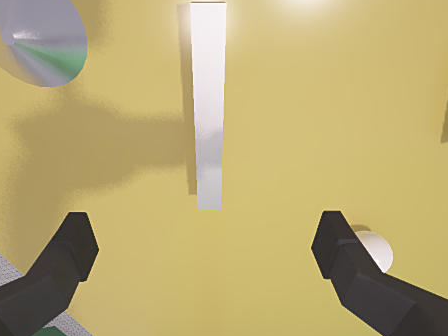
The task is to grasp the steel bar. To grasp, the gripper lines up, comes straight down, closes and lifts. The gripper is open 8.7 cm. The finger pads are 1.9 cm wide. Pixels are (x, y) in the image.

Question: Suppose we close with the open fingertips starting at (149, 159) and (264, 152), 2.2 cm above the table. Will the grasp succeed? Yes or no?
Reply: Yes
